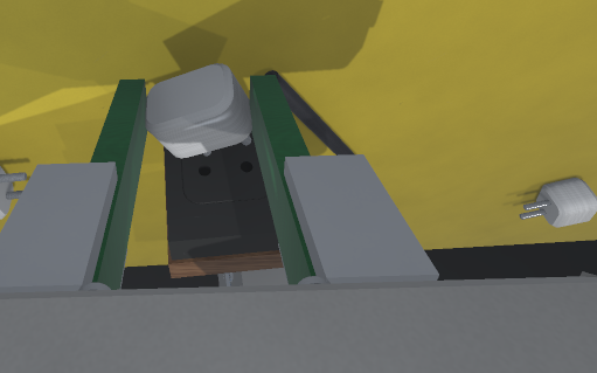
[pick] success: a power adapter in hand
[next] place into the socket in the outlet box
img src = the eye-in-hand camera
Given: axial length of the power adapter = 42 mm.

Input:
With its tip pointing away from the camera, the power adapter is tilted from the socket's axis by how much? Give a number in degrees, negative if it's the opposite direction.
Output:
+4
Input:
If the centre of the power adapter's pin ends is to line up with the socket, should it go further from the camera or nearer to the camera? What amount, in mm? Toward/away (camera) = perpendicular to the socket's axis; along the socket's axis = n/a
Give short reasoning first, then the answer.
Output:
Tip at (227, 146), socket at (225, 168)
Gap along the axis ≈ 7.6 mm
Pushed straight in, it lands at (226, 156)
Its miss has a component of 12.7 px further from the camera
Scale that way ≈ 1.91 px/mm
Offset = 12.7 / 1.91 = 6.6 mm
Answer: nearer, 6.6 mm
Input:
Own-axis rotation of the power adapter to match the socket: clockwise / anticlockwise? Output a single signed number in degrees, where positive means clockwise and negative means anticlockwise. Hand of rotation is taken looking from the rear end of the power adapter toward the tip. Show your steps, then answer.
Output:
Across its tip, its midline runs from (203, 153) to (251, 140)
Matched to the socket, that would run from (203, 154) to (251, 138)
So it's rolled about 4° clockwise
Answer: -4
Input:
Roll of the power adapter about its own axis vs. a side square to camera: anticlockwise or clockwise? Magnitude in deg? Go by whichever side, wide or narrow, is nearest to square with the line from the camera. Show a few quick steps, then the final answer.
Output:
Across its tip, its midline runs from (203, 153) to (251, 140)
Square to the camera, that would run from (207, 163) to (247, 130)
So it's rolled about 29° clockwise
Answer: clockwise, 29°
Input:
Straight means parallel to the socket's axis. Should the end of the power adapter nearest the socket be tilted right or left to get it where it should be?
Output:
left
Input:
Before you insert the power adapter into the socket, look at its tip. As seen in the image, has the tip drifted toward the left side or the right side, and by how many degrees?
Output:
The right side, 24 degrees
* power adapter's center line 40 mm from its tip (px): (186, 97)
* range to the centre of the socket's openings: 19.1 cm
